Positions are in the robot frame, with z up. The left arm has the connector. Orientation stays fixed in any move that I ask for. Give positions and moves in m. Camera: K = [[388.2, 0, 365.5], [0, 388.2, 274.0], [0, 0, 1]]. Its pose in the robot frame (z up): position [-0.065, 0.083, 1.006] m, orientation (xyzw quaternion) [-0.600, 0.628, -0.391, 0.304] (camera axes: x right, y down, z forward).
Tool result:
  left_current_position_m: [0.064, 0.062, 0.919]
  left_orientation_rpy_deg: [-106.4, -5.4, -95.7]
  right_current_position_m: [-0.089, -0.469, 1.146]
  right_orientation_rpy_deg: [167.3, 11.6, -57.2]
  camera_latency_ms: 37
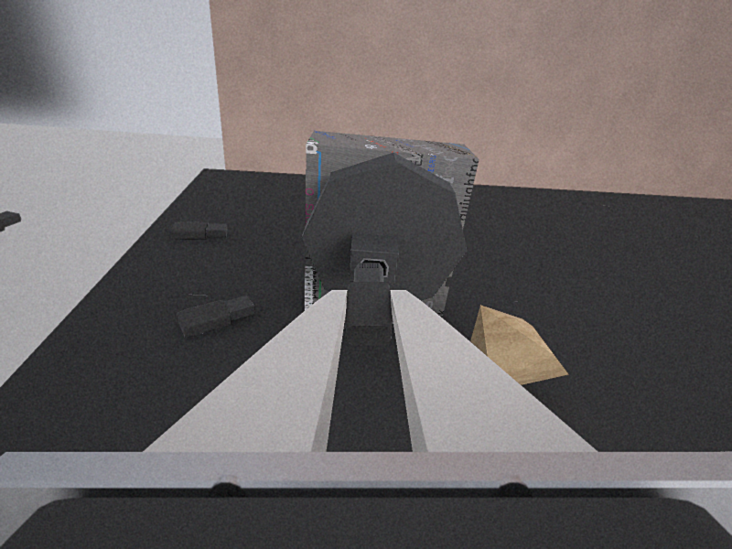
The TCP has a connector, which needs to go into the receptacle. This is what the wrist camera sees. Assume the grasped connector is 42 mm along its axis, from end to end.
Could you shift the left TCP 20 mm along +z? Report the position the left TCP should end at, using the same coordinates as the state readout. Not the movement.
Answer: [0.064, 0.062, 0.939]
